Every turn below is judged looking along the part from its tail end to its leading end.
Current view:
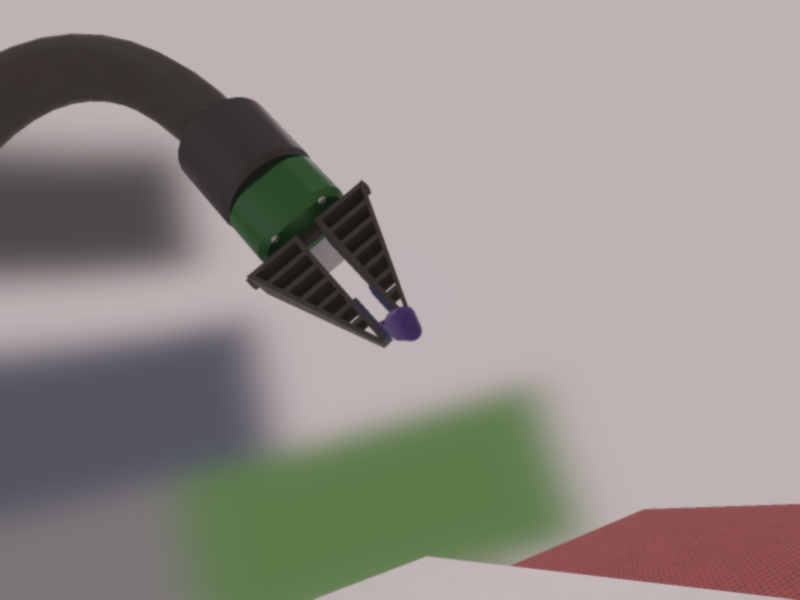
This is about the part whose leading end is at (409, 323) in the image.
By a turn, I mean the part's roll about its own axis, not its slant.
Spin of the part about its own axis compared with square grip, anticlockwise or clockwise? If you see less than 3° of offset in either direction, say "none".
Anticlockwise
